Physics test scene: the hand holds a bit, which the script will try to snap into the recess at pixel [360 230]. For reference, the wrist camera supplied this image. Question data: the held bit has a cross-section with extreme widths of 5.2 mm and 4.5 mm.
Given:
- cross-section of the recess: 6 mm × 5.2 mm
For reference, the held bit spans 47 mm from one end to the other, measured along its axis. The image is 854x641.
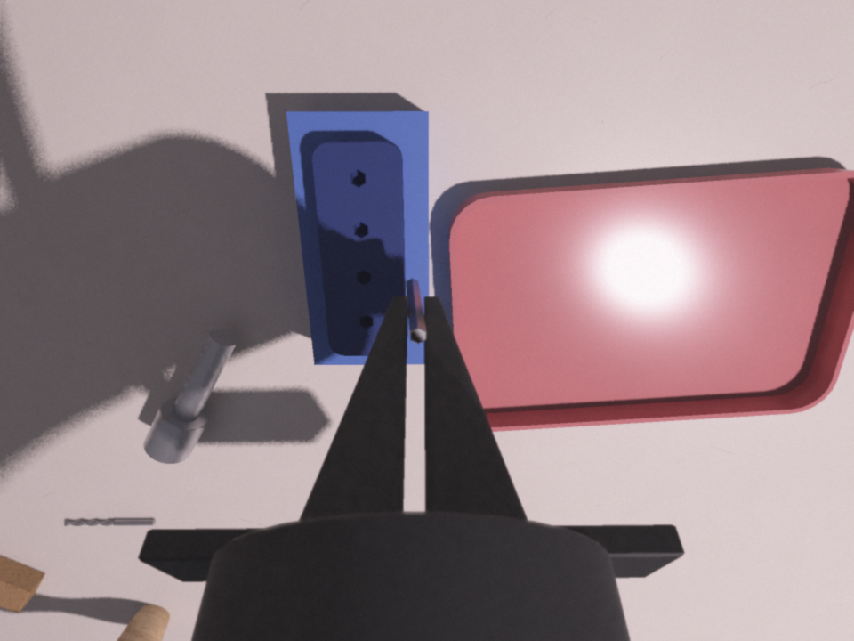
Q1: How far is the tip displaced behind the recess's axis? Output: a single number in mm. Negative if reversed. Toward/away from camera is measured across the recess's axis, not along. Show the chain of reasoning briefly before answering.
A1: Tip at (412, 284), recess at (360, 230)
Gap along the axis ≈ 6.9 mm
Pushed straight in, it lands at (412, 278)
Its miss has a component of 31.6 px away from the viewer
Scale that way ≈ 2.57 px/mm
Offset = 31.6 / 2.57 = 12.3 mm
Answer: 12.3

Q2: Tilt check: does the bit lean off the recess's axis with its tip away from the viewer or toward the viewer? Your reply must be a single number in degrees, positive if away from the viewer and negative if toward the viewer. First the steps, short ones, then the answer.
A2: If it were straight, the bit would be seen about 18° from end-on
It's seen about 18° from end-on
Its back end leans 18 - 18 = 0°
Answer: 0

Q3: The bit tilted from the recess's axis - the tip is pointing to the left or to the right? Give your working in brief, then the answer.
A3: Tip at (412, 284)
30 mm back along its center line: (415, 314)
If it were straight, that would be at (410, 314)
The difference has a component of 5.2 px to the right
At about 3.2 px/mm, that's 5.2 / 3.2 = 1.6 mm
Its back end leans asin(1.6 / 30) = 3° that way, so its tip points to the left
Answer: Left

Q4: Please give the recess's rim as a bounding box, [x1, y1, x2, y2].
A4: [353, 222, 367, 237]

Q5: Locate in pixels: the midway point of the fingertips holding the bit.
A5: (415, 302)

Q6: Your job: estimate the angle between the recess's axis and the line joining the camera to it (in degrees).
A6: 14 deg

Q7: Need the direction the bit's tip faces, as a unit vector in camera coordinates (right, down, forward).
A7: [-0.06, -0.38, 0.92]

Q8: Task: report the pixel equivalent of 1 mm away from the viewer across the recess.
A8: 2.7

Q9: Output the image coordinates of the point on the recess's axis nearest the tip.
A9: (358, 234)
